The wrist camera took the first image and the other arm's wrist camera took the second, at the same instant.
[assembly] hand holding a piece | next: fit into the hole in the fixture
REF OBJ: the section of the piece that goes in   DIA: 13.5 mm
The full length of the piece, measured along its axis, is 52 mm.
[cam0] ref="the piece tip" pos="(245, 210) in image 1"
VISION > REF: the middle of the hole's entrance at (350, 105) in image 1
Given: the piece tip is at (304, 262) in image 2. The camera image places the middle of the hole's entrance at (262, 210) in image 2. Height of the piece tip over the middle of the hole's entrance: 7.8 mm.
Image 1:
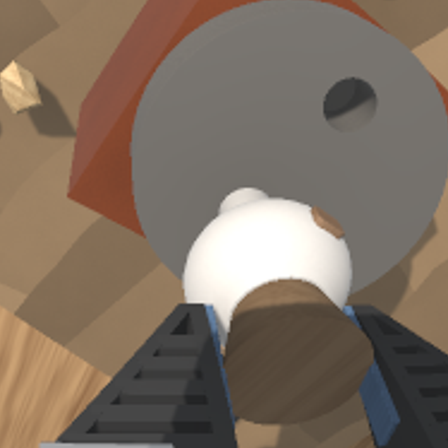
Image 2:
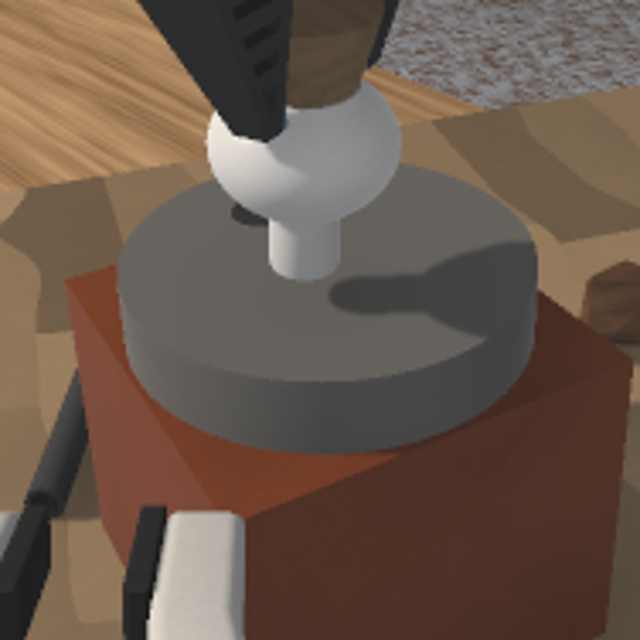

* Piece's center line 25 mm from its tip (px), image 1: (267, 277)
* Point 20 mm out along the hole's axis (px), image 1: (383, 139)
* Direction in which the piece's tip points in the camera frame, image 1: [0.02, -0.65, 0.76]
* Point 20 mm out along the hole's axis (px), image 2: (257, 129)
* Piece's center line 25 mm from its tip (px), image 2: (303, 146)
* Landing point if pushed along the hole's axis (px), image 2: (306, 295)
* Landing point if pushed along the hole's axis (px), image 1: (239, 195)

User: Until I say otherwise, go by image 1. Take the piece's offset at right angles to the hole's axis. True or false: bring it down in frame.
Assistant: False

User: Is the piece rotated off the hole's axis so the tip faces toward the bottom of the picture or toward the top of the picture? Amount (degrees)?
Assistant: Up, 2°

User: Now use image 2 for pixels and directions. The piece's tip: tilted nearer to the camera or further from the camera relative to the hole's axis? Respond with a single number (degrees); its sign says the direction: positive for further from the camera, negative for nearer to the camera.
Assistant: 1
